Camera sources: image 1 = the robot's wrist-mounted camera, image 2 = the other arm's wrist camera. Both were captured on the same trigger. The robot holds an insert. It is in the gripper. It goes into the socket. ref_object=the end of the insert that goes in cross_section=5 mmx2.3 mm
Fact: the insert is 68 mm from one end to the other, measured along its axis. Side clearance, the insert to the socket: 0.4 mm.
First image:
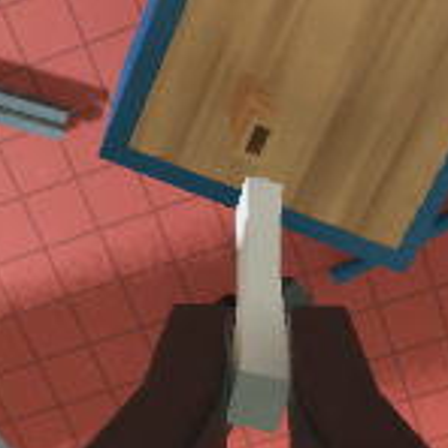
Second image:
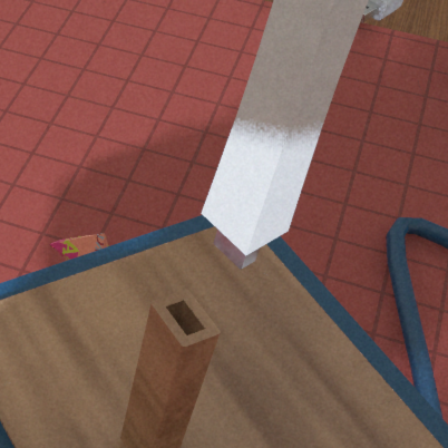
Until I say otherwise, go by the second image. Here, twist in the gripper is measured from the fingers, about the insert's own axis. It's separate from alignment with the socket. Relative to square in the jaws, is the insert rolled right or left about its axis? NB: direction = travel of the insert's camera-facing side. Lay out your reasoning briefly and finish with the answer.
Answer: Across its tip, its midline runs from (220, 240) to (247, 266)
Square in the fingers, that would run from (216, 242) to (251, 263)
So it's rolled about 14° left
Answer: left
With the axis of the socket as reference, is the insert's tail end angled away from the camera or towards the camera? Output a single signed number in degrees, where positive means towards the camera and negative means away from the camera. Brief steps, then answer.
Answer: If it were straight, the insert would be seen about 46° from end-on
It's seen about 42° from end-on
Its tail end leans 46 - 42 = 4° towards the camera, so its tip points away from the camera
Answer: 4
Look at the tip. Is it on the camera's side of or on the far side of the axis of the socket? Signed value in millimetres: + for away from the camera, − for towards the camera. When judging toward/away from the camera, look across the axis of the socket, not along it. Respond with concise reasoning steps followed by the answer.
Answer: The second image: tip at (233, 253), socket at (185, 317)
The first image: tip at (258, 188), socket at (257, 140)
Let g be the gap along the axis, d the offset away from the second image's camera, and s the offset to the right in the second image
s ≈ 3.5 mm
In the second image it looks 8.9 mm out along the axis: 0.66 g + 0.75 d - 0.02 s = 8.9
In the first image it looks -1.7 mm across the axis (right is positive): 0.99 d + 0.17 s = -1.7
Solving: g = 16.2 mm, d = -2.3 mm
Answer: -2.3
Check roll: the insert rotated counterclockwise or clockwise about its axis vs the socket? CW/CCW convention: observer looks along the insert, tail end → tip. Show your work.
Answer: Across its tip, its midline runs from (220, 240) to (247, 266)
Matched to the socket, that would run from (222, 238) to (245, 267)
So it's rolled about 9° counterclockwise
Answer: counterclockwise
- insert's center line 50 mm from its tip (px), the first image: (258, 325)
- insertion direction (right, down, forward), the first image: [0.04, -0.38, 0.92]
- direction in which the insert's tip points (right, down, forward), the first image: [0.10, -0.42, 0.90]
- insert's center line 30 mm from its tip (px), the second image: (307, 36)
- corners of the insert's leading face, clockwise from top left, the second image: (213, 244), (227, 236), (254, 262), (240, 270)
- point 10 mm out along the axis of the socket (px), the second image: (199, 267)
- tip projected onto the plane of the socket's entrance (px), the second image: (206, 336)
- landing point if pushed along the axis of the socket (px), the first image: (253, 160)
